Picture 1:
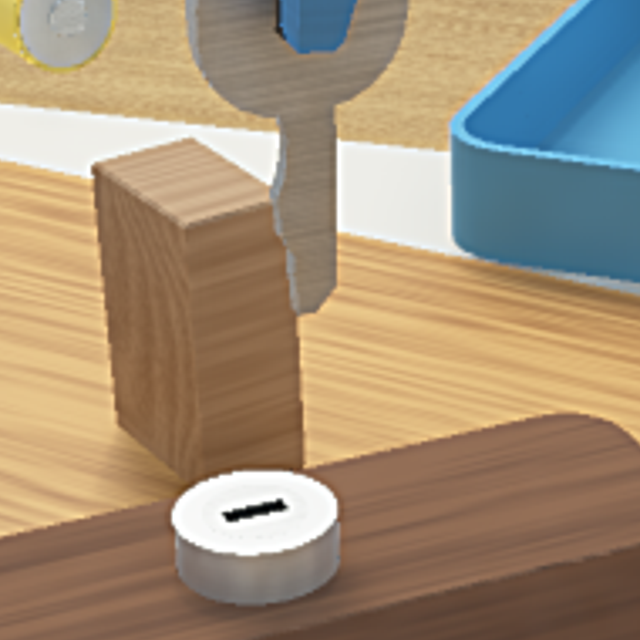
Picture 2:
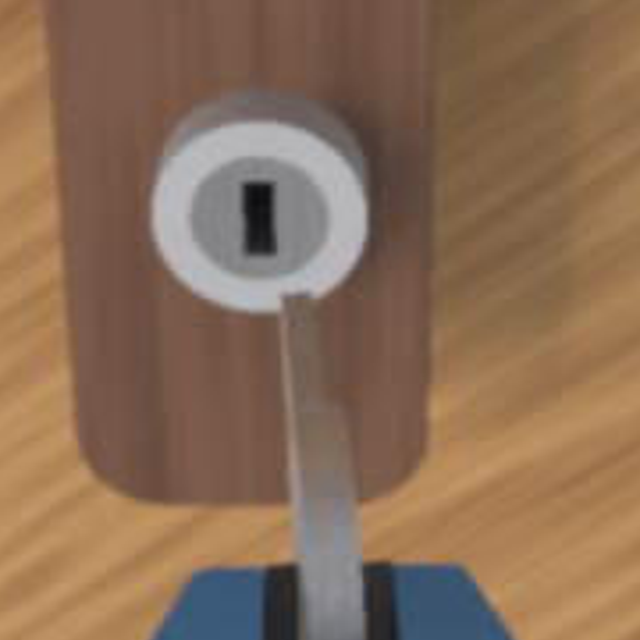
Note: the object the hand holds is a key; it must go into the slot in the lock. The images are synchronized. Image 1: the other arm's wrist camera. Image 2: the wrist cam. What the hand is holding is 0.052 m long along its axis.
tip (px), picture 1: (303, 309)
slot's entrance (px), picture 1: (255, 511)
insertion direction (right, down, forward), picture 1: [0.04, 0.83, 0.56]
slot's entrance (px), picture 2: (259, 218)
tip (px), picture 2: (295, 314)
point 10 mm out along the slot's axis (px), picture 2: (254, 269)
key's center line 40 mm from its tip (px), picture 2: (327, 609)
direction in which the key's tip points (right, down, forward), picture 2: [-0.07, -0.47, 0.88]
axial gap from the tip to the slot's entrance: 2.9 cm
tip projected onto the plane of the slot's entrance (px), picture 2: (306, 160)
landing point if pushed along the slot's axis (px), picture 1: (314, 517)
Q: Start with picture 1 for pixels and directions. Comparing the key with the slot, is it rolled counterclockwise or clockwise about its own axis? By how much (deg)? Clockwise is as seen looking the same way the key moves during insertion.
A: counterclockwise, 1°
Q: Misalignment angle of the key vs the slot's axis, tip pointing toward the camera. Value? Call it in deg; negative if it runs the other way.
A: -5
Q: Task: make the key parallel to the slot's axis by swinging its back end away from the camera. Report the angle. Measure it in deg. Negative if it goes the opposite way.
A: 5
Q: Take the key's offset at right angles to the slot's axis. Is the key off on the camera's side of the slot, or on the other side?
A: the camera's side
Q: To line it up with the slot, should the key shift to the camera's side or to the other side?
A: the other side
